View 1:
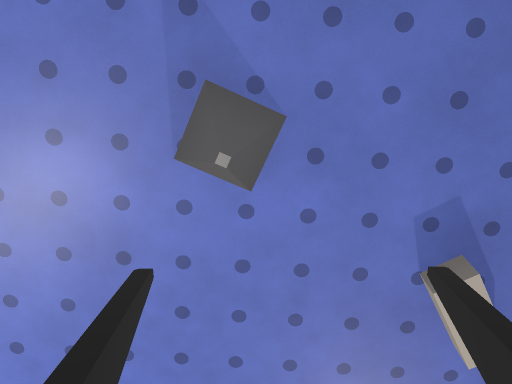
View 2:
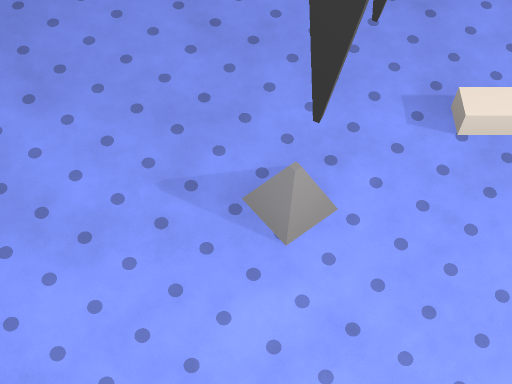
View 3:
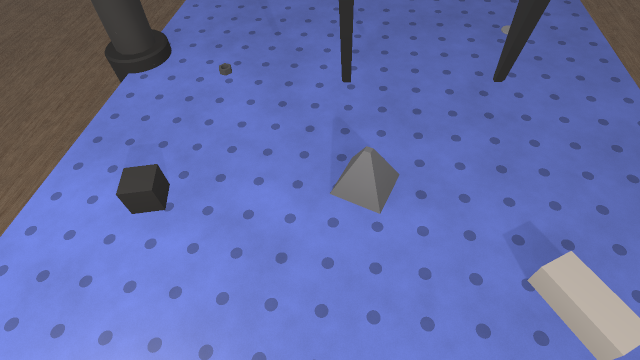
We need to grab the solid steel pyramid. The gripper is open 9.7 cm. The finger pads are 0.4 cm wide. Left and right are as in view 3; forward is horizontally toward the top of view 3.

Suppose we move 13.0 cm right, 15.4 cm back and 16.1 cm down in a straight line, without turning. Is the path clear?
No
